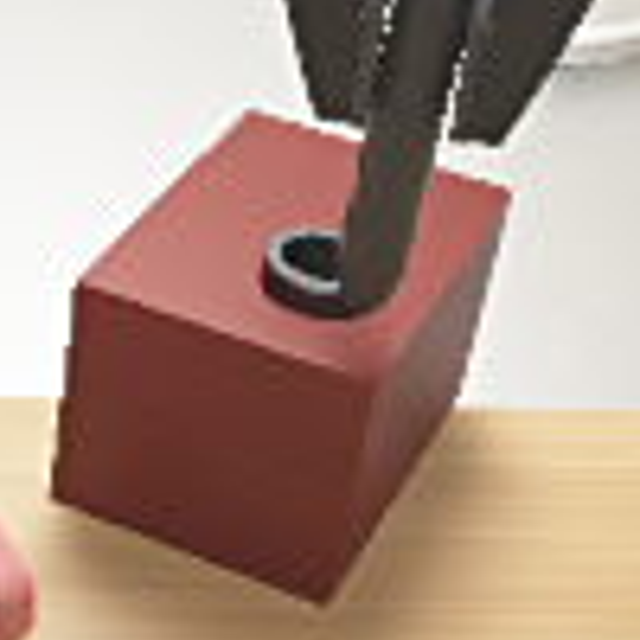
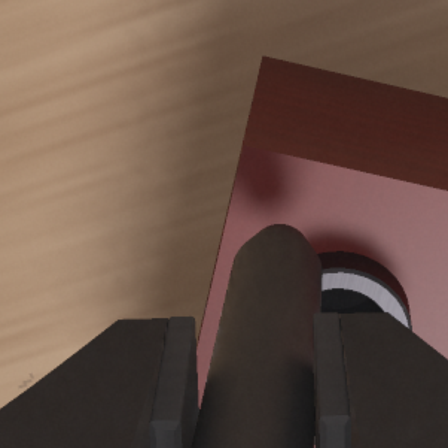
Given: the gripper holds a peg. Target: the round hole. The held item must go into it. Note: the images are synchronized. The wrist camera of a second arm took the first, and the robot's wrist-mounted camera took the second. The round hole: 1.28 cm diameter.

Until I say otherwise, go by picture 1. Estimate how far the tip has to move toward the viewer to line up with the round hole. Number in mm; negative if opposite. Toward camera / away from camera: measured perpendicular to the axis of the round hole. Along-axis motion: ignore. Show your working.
Picture 1: tip at (362, 298), round hole at (324, 257)
Picture 2: tip at (280, 250), round hole at (338, 338)
Let g be the gap along the axis, d the offset away from picture 1's camera, and s the offset to the right in picture 1
s ≈ 6.3 mm
In picture 1 it looks -4.5 mm out along the axis: 0.87 g + 0.5 d - 0.01 s = -4.5
In picture 2 it looks -9.7 mm out along the axis: 0.48 g + 0.88 d = -9.7
Solving: g = 1.8 mm, d = -12.0 mm
Answer: -12.0
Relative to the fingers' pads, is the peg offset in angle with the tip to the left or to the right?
left
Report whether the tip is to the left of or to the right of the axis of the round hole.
right
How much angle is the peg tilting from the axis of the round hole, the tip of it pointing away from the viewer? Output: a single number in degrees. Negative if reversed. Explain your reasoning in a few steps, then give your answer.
If it were straight, the peg would be seen about 59° from end-on
It's seen about 59° from end-on
Its back end leans 59 - 59 = 0°
Answer: 0
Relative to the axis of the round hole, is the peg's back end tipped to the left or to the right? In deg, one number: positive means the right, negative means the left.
1
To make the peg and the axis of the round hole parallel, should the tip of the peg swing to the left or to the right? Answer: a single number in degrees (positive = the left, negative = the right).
-1
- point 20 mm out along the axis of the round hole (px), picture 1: (349, 133)
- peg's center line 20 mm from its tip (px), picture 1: (393, 170)
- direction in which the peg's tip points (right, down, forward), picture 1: [-0.12, 0.79, 0.60]
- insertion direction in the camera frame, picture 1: [-0.10, 0.80, 0.59]
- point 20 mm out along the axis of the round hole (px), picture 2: (339, 435)
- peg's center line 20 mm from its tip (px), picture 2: (268, 337)
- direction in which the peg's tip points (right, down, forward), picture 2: [0.02, -0.28, 0.96]
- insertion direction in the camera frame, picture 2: [0.01, -0.28, 0.96]
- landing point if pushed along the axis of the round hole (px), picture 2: (280, 243)
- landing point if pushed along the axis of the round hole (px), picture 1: (360, 309)
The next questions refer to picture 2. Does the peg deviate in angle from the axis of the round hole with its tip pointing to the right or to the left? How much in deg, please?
1° right
